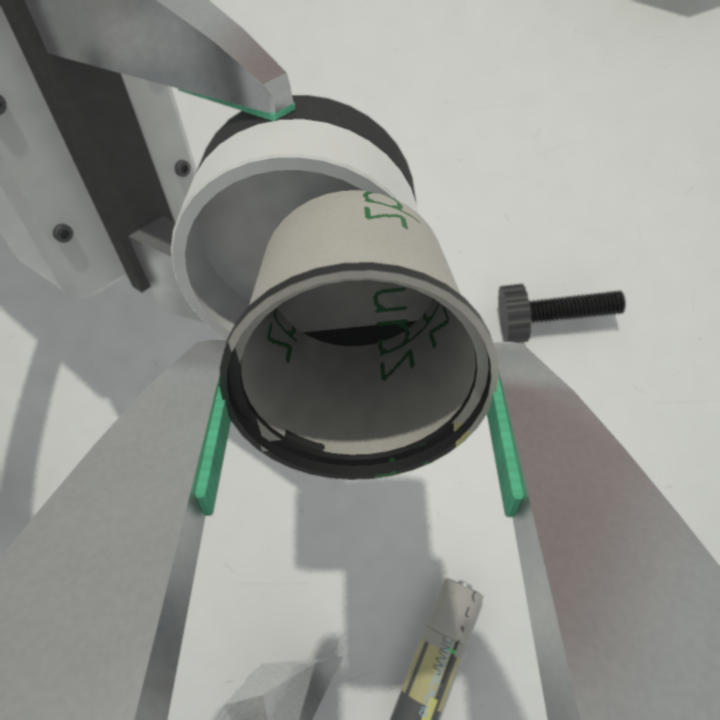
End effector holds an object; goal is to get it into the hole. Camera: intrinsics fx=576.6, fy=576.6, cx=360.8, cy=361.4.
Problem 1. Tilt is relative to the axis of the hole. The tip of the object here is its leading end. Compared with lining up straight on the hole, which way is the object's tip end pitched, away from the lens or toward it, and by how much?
Away from the lens, 6°

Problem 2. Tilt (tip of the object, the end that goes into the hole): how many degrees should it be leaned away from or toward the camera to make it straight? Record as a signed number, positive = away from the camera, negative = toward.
-6°

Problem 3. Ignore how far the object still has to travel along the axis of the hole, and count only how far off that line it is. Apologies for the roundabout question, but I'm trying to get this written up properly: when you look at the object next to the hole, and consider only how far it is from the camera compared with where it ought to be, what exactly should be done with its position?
Move it farther from the camera

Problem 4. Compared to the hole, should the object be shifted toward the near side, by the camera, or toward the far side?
Toward the far side, 1.7 mm.

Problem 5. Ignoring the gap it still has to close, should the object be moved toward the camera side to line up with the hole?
No

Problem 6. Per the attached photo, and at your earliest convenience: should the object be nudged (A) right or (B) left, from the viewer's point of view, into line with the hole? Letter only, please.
B

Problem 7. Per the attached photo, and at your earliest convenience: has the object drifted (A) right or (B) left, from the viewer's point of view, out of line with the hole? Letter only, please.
A

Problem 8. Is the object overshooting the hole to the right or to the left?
right
